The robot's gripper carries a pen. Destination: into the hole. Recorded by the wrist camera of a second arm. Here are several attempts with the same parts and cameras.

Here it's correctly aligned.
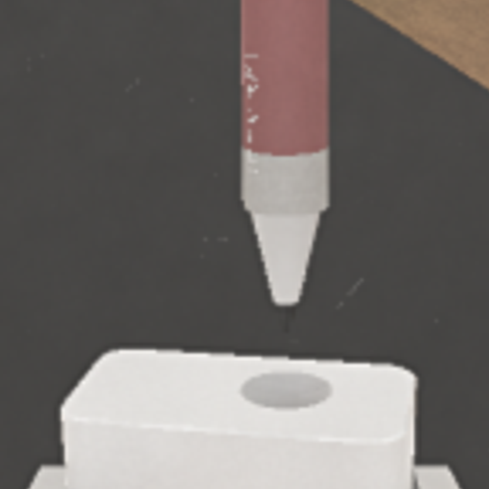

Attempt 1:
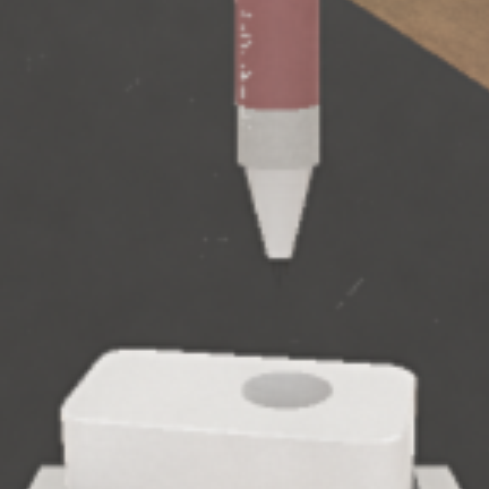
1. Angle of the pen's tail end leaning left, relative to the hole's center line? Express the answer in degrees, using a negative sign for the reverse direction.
0

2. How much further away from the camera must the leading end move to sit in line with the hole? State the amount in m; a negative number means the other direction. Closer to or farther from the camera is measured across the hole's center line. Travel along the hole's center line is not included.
-0.0047

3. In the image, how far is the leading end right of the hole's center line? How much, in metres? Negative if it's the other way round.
-0.0008

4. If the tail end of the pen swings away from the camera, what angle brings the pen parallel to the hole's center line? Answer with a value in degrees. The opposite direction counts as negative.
0
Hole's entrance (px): (286, 389)
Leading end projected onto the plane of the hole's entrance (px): (280, 374)

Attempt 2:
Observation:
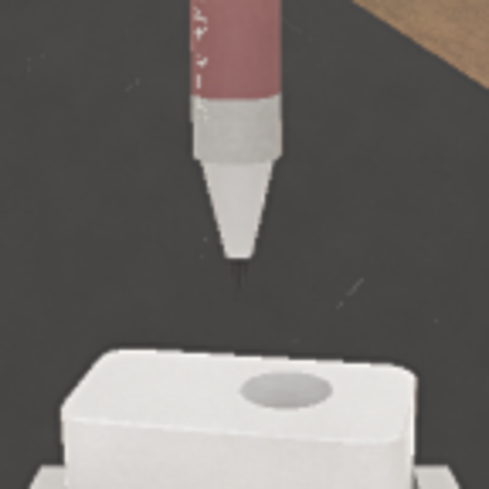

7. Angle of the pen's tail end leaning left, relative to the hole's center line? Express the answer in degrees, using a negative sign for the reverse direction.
0

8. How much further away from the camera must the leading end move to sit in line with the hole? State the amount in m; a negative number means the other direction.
0.0044

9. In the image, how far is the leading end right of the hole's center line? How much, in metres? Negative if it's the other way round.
-0.0053

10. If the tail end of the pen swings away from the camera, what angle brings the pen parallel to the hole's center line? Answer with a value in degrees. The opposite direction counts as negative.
0
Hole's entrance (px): (286, 389)
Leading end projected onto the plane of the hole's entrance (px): (241, 405)

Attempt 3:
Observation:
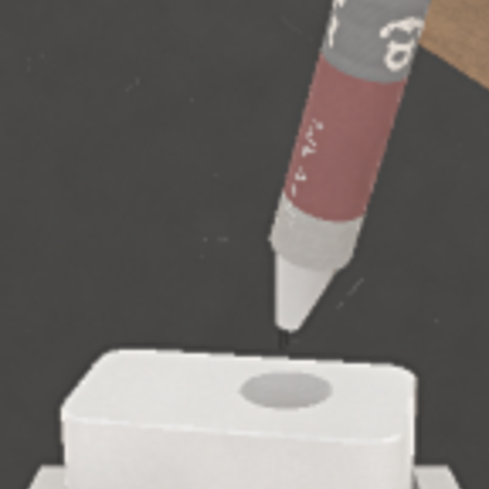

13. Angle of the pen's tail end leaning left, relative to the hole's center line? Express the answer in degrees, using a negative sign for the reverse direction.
-13

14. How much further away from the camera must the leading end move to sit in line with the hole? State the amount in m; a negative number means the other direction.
-0.0051

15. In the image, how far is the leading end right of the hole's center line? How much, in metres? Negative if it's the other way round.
-0.0006

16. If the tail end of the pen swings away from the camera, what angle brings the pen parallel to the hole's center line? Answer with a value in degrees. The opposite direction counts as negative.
17
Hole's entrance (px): (286, 389)
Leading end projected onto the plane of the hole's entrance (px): (281, 373)

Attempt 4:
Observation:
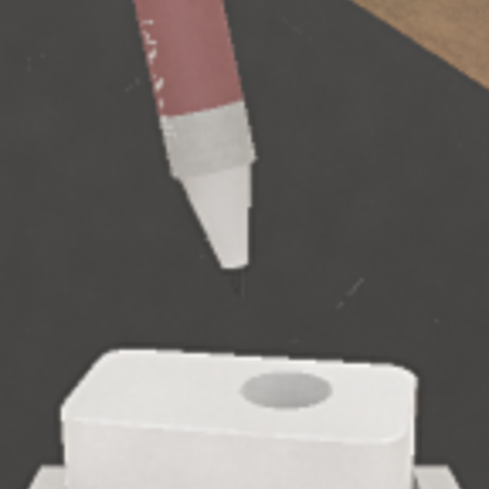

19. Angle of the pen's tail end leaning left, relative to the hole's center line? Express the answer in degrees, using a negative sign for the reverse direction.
11

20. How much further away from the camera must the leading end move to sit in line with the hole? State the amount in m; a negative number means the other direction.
0.0021

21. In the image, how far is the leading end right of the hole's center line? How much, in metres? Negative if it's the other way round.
-0.0051

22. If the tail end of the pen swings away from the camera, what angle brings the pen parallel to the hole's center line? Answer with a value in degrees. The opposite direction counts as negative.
-6
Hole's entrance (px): (286, 389)
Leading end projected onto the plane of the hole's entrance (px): (243, 397)
